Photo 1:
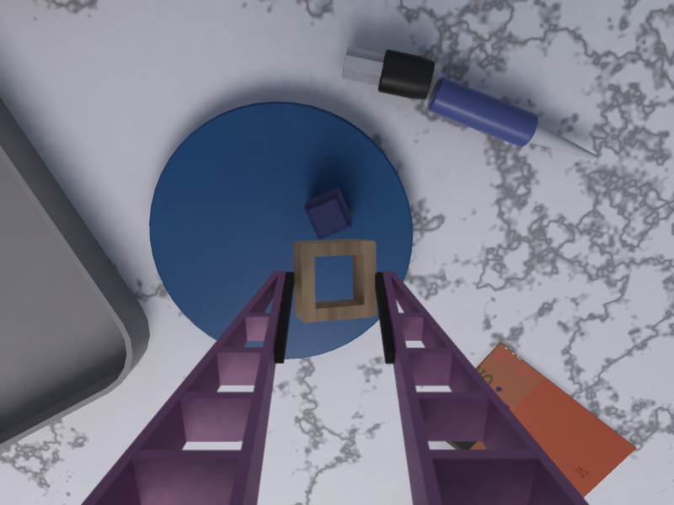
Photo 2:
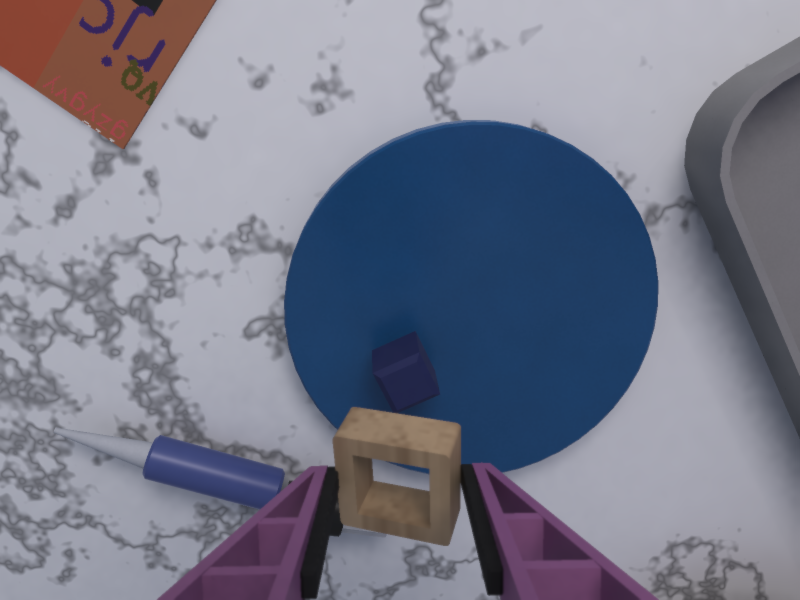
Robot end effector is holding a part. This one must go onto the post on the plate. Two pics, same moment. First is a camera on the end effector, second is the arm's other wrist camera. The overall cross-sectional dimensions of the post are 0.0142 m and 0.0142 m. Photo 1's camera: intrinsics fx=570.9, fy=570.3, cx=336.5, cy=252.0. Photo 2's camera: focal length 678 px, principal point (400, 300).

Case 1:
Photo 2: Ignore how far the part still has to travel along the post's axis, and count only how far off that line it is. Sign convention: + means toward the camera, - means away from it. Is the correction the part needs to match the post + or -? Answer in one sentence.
The correction is -.
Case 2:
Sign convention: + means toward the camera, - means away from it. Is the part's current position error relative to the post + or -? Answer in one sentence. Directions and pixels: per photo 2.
The error is +.
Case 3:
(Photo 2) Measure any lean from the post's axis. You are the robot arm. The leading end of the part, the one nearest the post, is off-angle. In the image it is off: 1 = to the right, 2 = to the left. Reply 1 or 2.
1
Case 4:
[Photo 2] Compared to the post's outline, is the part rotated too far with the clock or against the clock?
with
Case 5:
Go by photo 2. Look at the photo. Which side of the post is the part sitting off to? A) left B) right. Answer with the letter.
A
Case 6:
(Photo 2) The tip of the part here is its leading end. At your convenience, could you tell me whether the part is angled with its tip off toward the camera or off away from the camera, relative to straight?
Toward
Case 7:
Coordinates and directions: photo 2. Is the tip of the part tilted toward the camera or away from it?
toward
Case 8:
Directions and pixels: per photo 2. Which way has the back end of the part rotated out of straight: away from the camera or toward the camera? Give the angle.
Away from the camera, 7°
